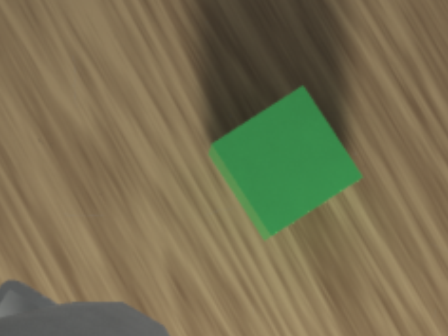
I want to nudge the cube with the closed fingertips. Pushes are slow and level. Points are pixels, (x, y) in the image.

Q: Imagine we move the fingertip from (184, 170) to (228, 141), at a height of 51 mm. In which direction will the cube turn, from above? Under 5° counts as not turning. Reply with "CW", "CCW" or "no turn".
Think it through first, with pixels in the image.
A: In the image, it goes mostly right.
The center of mass is at (283, 165). Projected to the push's height, it's at (286, 161).
The push's line passes above the center of mass.
Pushing right, above the center of mass, turns it clockwise.
Answer: CW
